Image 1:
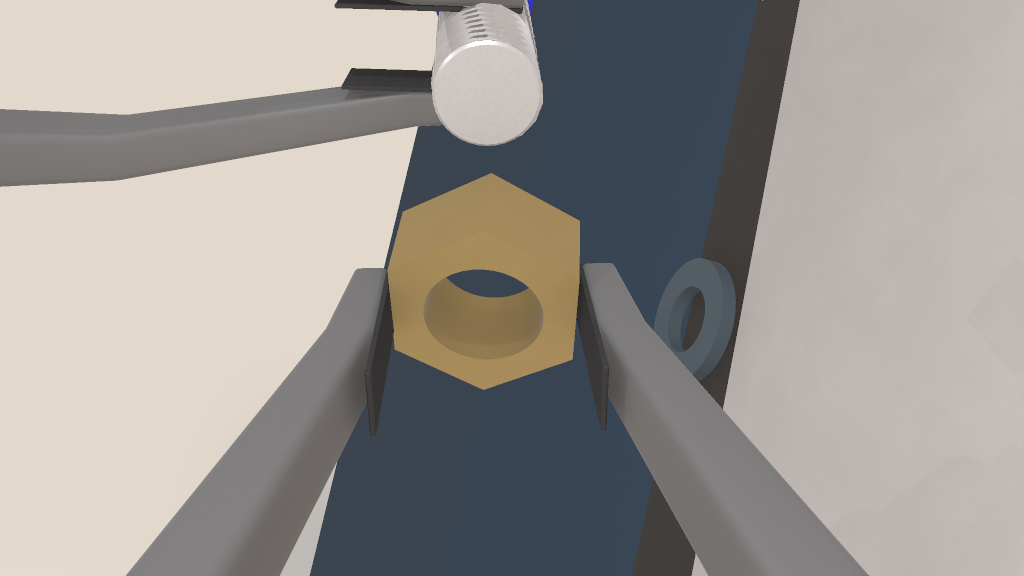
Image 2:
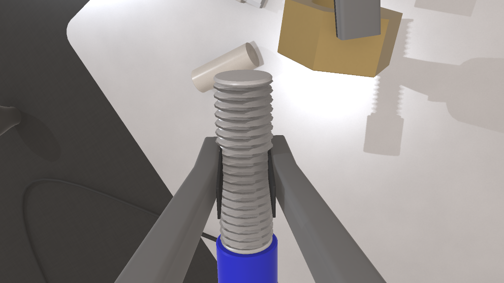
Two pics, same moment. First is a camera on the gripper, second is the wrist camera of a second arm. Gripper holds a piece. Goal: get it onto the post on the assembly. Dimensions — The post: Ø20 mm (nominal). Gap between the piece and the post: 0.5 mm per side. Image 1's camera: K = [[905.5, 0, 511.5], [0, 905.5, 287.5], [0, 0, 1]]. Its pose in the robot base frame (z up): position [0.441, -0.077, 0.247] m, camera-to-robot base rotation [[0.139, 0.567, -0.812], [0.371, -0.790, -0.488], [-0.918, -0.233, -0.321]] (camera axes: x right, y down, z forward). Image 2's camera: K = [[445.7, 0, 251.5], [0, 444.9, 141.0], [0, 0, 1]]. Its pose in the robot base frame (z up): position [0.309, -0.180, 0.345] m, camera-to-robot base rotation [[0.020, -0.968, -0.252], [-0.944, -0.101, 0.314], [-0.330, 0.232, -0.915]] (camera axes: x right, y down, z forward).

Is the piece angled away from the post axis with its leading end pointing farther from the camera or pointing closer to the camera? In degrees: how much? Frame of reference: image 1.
8° closer

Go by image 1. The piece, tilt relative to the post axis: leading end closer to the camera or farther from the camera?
closer

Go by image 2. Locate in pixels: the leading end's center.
(333, 59)

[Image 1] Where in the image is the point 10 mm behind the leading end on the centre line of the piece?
(486, 290)

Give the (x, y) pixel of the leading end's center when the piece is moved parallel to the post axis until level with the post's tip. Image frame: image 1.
(490, 243)

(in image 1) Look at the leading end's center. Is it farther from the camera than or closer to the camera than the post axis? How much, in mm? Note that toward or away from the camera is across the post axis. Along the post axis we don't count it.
29.6 mm farther

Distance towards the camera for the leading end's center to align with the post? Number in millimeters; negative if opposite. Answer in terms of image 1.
+29.6

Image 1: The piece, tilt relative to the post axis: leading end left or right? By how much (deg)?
6° right

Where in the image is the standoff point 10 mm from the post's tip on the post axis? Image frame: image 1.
(488, 117)

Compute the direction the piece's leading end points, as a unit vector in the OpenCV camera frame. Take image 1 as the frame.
[0.06, -0.65, 0.76]

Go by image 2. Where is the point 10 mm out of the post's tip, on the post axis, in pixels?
(242, 44)

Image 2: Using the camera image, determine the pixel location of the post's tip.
(242, 75)

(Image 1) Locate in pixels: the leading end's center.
(491, 255)

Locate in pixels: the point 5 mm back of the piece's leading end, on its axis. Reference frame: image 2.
(336, 44)

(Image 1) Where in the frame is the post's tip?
(487, 96)

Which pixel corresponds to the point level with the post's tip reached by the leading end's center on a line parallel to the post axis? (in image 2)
(332, 72)

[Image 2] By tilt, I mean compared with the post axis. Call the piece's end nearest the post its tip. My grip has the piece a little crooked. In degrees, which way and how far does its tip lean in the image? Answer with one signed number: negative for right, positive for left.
8°

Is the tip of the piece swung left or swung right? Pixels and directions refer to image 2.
It's swung left.
